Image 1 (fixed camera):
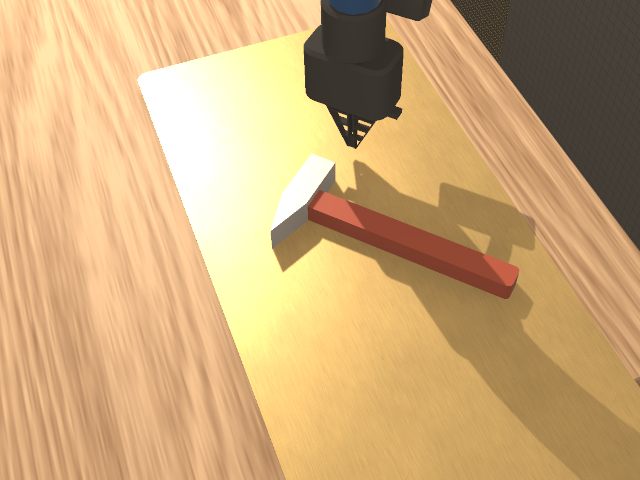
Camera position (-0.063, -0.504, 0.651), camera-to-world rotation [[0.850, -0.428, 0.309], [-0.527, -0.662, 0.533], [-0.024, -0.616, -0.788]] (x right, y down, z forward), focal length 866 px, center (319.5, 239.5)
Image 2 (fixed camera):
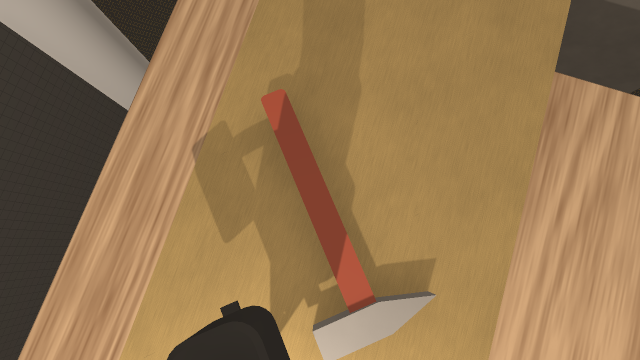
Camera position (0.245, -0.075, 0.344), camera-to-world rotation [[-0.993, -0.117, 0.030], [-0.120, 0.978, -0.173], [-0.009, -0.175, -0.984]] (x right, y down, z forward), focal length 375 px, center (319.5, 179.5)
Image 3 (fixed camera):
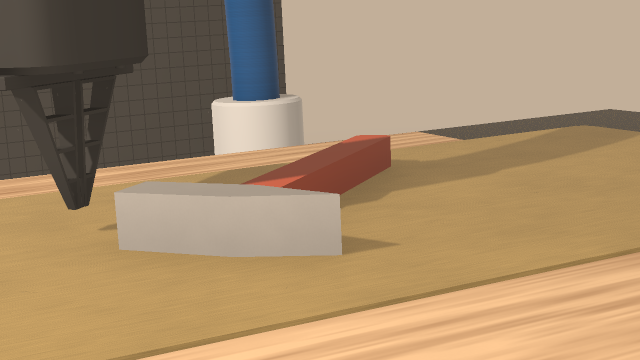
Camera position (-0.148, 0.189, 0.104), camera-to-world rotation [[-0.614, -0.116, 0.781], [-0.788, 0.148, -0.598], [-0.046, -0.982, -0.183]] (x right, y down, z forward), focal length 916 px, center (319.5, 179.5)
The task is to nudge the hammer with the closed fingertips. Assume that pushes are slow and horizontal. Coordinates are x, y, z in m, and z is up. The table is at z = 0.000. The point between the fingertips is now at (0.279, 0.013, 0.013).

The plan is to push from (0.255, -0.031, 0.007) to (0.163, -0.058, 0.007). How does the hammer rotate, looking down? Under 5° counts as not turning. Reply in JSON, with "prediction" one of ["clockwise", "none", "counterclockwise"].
{"prediction": "clockwise"}
